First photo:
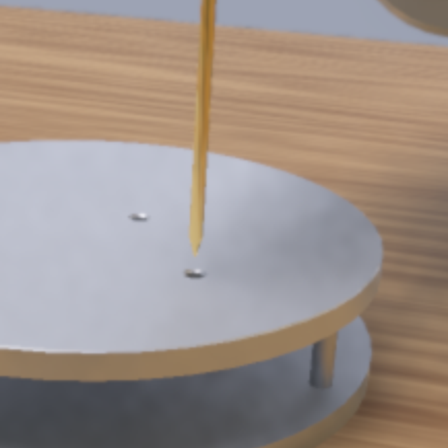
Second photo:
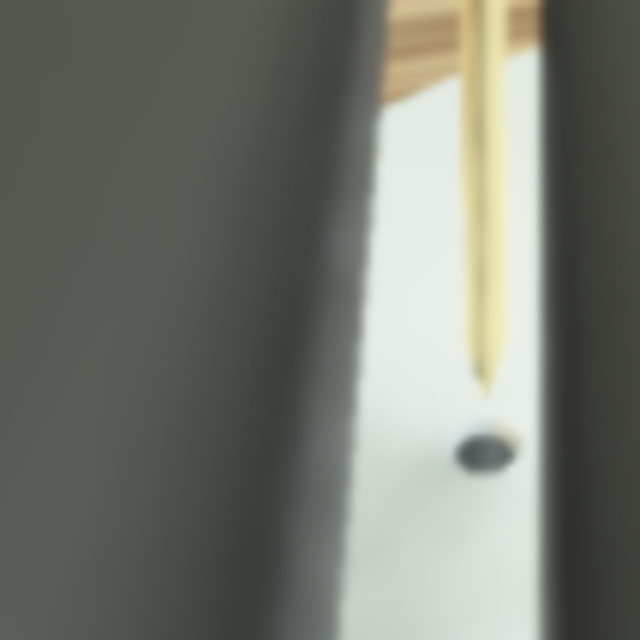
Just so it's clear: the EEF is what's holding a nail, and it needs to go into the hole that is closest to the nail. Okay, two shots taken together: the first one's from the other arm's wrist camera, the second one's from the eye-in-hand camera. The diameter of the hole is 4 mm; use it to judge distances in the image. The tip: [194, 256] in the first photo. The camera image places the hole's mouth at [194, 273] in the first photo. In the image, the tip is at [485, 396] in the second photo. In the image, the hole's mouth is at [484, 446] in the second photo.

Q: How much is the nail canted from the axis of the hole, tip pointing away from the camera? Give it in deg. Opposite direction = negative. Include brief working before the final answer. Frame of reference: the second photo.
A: If it were straight, the nail would be seen about 51° from end-on
It's seen about 51° from end-on
Its top leans 51 - 51 = 0°
Answer: 0

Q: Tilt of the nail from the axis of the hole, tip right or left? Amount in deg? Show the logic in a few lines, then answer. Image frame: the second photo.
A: Tip at [485, 396]
20 mm back along its center line: [484, 129]
If it were straight, that would be at [484, 129]
The difference has a component of 0.1 px left
At about 15.66 px/mm, that's 0.1 / 15.66 = 0.0 mm
Its top leans asin(0.0 / 20) = 0° that way
Answer: 0 degrees

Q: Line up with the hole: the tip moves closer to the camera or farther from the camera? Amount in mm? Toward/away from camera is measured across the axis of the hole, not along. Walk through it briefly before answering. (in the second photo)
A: The second photo: tip at [485, 396], hole at [484, 446]
The first photo: tip at [194, 256], hole at [194, 273]
Let g be the gap along the axis, d the offset away from the second photo's camera, and s the offset to the right in the second photo
s ≈ 0.1 mm
In the second photo it looks 3.0 mm out along the axis: 0.77 g + 0.64 d = 3.0
In the first photo it looks 3.6 mm out along the axis: 0.93 g - 0.34 d + 0.17 s = 3.6
Solving: g = 3.9 mm, d = 0.0 mm
Answer: 0.0 mm
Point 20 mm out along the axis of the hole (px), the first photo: [199, 181]
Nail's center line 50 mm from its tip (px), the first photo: [208, 10]
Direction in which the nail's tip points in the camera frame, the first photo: [-0.04, 0.92, 0.39]
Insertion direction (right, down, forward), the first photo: [-0.04, 0.92, 0.39]
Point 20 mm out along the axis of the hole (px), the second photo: [482, 182]
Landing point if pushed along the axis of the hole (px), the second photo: [485, 446]
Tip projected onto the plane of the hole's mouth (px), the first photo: [193, 273]
